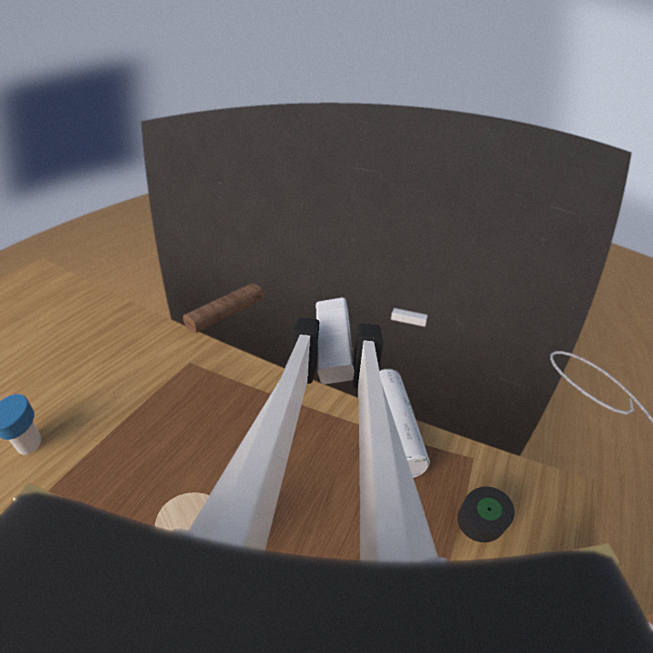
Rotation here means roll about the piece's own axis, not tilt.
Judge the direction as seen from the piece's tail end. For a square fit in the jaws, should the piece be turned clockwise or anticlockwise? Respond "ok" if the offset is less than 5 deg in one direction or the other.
Clockwise
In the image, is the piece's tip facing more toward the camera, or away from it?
Away
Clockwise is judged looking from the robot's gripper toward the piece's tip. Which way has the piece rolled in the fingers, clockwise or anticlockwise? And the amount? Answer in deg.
Anticlockwise, 13 deg
